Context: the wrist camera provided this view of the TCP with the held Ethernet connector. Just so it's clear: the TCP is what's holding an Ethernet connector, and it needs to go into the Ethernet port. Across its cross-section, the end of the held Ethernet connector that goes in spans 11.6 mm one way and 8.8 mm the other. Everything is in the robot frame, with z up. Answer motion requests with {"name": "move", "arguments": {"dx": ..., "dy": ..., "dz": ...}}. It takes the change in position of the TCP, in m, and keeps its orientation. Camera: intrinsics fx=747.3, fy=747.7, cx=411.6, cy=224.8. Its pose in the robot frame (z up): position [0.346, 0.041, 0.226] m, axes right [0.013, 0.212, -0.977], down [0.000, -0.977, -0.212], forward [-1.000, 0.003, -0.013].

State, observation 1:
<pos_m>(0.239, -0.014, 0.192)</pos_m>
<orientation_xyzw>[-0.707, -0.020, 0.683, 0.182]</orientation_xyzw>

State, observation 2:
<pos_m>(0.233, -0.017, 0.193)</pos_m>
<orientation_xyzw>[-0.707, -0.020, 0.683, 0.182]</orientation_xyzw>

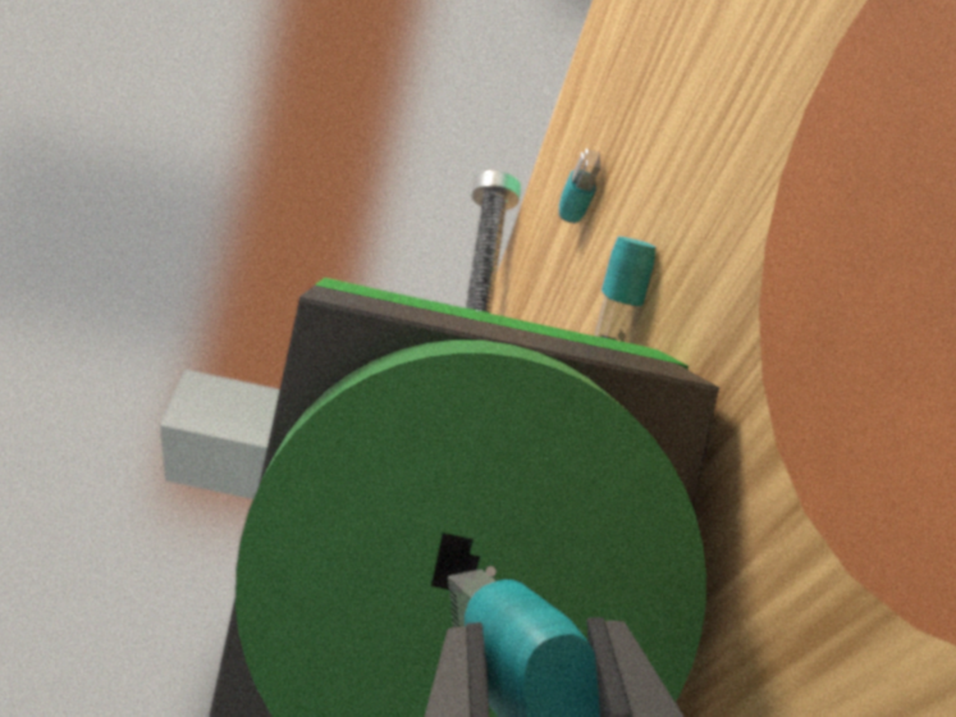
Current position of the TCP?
(0.233, -0.017, 0.193)
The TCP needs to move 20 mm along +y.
{"name": "move", "arguments": {"dx": 0.000, "dy": 0.020, "dz": 0.000}}
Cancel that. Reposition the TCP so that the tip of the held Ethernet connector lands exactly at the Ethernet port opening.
{"name": "move", "arguments": {"dx": -0.023, "dy": -0.003, "dz": 0.001}}
